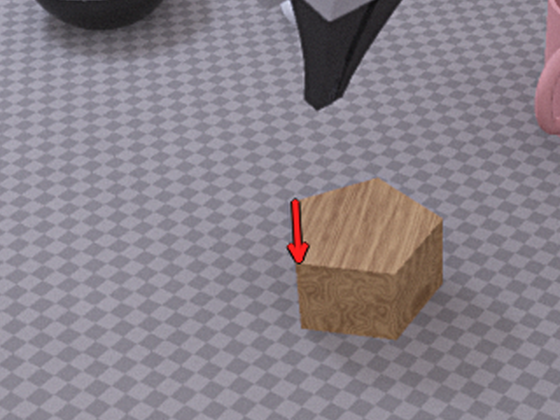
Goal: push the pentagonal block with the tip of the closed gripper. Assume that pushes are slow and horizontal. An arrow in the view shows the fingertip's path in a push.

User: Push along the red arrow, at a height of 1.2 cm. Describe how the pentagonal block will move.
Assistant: It slides, and turns counterclockwise by about 30° (seen from above).
